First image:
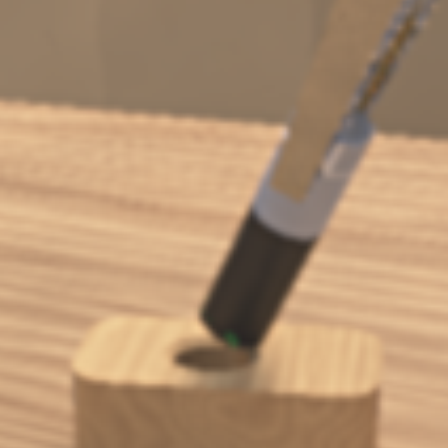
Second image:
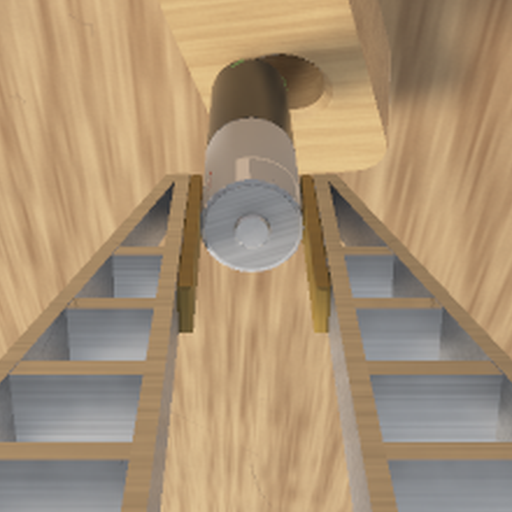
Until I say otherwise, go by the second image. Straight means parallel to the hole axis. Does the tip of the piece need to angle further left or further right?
Further right
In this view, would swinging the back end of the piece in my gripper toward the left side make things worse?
No
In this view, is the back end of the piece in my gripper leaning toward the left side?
No
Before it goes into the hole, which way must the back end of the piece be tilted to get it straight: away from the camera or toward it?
The back end must be tilted 26° away from the camera.
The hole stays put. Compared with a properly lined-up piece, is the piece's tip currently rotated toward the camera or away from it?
The tip is rotated 26° away from the camera.
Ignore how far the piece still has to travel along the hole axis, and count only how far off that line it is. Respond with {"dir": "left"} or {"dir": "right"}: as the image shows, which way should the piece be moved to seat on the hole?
{"dir": "right"}
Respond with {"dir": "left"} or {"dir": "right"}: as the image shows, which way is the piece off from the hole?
{"dir": "left"}
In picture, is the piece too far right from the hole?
No
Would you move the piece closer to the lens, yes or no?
No
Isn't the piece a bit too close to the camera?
Yes
